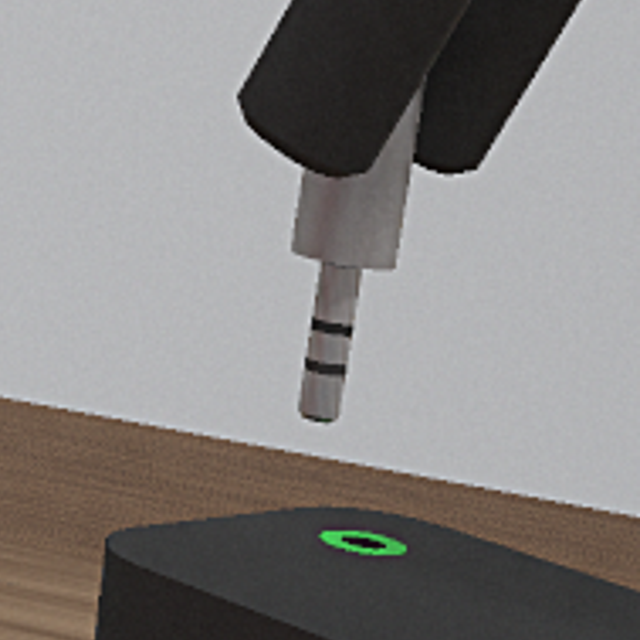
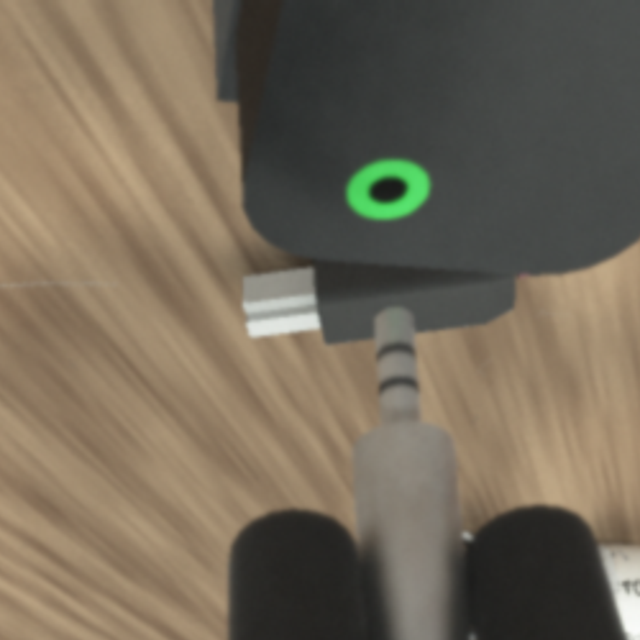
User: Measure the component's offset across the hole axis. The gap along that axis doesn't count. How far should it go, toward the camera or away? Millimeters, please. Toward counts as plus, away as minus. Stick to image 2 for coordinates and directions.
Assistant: +6 mm
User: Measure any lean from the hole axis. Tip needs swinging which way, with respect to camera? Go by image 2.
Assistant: Toward the camera.
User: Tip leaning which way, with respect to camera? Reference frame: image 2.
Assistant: Away from the camera.
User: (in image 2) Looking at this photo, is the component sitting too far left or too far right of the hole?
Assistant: It's sitting too far left.
